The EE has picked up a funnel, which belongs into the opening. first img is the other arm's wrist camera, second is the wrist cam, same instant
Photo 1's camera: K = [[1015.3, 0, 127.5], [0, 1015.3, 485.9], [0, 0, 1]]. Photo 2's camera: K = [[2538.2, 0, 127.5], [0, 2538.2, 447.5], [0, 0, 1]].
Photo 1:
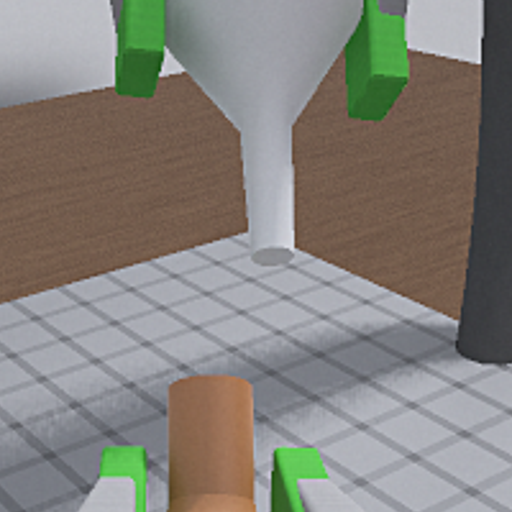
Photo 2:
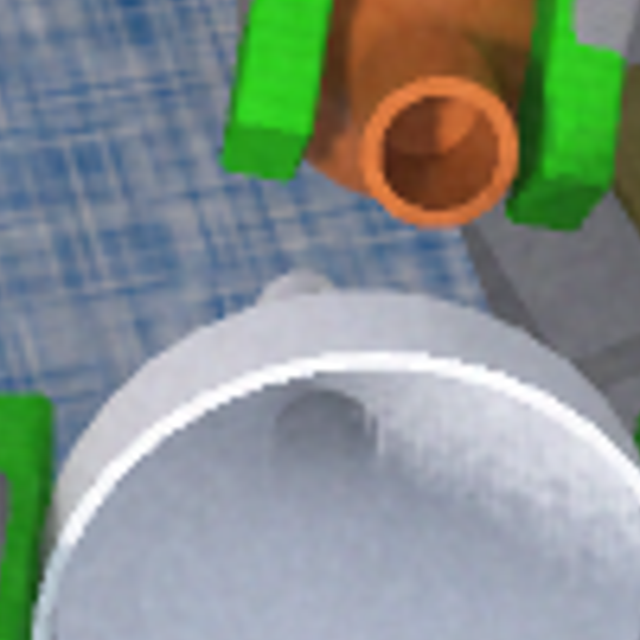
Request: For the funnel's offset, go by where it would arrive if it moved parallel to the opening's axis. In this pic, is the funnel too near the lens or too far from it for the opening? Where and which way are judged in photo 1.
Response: Too far

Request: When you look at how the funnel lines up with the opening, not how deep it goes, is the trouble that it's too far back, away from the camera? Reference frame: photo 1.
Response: Yes

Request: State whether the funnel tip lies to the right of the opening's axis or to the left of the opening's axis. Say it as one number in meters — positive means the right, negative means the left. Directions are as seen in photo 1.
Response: 0.0104

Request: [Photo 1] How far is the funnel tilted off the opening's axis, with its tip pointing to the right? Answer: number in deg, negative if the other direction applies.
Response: 1

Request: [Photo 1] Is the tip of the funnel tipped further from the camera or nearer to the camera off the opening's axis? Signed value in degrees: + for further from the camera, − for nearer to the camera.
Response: 0
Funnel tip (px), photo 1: x=272, y=256
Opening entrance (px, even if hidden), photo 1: x=210, y=389
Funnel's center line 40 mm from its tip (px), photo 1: x=261, y=51
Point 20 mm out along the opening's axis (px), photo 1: x=209, y=271
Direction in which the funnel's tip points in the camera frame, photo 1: [0.02, 0.97, -0.24]
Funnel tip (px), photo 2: x=301, y=317
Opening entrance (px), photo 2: x=439, y=153
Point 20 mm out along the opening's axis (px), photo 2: x=462, y=225
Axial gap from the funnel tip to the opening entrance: 0.0263 m
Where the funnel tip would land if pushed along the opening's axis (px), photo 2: x=290, y=213
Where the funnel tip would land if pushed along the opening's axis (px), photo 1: x=276, y=404

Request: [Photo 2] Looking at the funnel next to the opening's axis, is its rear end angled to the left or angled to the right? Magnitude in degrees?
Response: Right, 1 degree

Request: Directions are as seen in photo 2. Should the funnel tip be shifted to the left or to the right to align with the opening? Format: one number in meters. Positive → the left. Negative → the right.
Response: -0.0133
